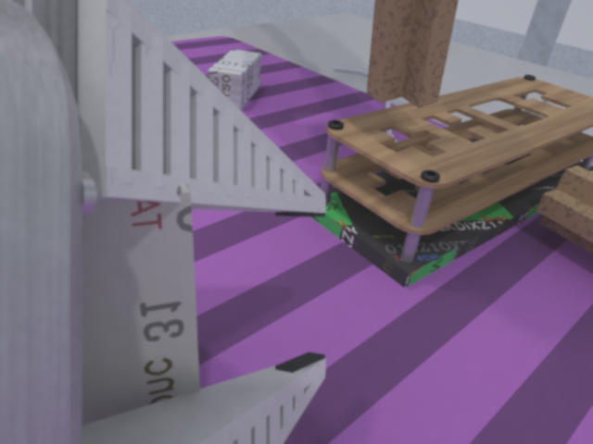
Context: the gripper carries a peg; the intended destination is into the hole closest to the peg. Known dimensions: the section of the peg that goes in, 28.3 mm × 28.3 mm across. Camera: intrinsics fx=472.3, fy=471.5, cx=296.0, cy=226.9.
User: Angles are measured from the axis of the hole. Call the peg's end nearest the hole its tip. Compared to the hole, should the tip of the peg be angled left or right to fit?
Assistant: Left.

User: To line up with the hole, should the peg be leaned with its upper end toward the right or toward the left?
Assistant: Its upper end should be leaned toward the right.

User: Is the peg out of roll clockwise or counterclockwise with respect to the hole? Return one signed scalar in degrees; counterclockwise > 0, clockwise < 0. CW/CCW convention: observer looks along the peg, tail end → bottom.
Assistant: -10

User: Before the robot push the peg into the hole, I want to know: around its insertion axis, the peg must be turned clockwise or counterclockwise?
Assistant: Counterclockwise

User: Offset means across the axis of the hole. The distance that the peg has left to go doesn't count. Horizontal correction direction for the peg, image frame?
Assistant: right

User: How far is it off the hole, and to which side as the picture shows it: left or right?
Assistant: 7.3 mm to the left

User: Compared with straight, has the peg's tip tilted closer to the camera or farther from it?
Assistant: Farther from the camera.
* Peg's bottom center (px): (403, 90)
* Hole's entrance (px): (411, 140)
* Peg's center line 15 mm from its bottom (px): (409, 51)
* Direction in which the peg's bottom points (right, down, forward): [0.01, 0.74, 0.67]
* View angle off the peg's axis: 65 deg
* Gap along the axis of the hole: 19.3 mm
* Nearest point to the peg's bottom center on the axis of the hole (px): (423, 93)
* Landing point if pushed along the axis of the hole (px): (393, 137)
